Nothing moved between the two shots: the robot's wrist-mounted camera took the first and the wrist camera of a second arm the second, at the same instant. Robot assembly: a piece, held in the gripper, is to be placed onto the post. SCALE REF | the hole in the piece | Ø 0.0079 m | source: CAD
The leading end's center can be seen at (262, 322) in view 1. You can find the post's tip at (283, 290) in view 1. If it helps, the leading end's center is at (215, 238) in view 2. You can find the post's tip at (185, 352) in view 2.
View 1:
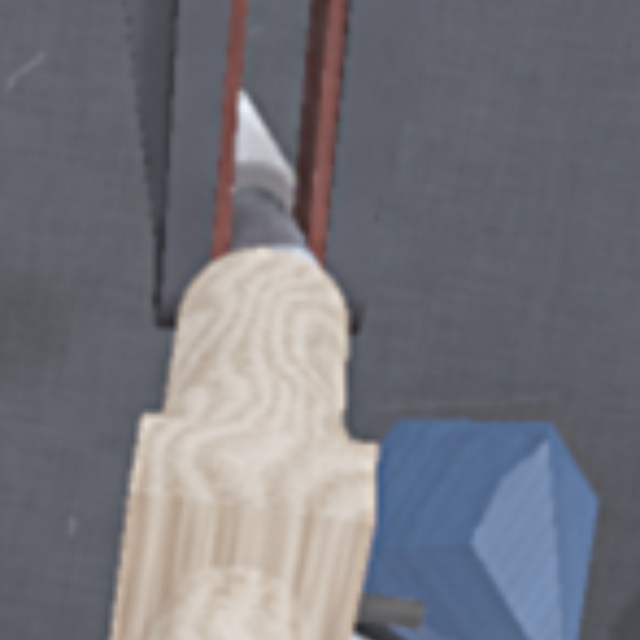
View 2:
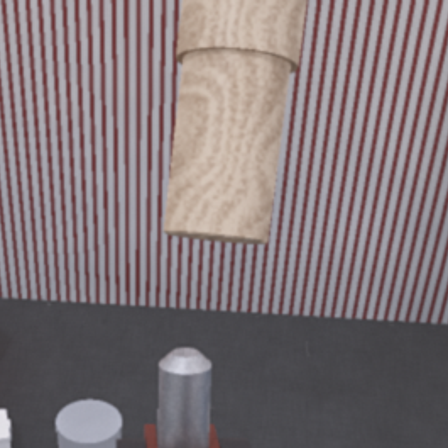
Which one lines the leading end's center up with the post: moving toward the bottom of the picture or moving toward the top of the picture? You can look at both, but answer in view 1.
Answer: Down
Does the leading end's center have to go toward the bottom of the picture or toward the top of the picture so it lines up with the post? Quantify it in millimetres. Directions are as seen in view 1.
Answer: 1 mm down
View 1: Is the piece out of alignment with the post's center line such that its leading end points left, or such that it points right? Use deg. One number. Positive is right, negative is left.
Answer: 7
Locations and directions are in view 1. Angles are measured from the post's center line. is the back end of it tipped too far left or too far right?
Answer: left
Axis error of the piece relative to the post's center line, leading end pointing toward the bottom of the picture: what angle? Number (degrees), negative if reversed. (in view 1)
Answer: -15
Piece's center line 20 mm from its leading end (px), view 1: (250, 448)
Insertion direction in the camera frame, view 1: [0.02, -0.39, 0.92]
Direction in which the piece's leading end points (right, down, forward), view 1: [0.14, -0.61, 0.78]
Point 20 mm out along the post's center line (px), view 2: (189, 209)
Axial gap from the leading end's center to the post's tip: 16 mm
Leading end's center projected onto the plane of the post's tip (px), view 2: (210, 354)
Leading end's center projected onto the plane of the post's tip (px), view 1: (245, 280)
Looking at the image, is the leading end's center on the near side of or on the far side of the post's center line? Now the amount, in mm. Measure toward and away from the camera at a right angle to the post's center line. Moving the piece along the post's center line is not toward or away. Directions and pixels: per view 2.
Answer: 0 mm
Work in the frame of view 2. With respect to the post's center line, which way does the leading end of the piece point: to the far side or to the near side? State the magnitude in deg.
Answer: 16 degrees to the near side
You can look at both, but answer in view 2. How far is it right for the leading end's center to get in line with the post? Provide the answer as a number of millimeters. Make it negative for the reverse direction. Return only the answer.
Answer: -4
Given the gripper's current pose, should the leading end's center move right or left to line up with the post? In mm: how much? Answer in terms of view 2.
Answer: 4 mm left
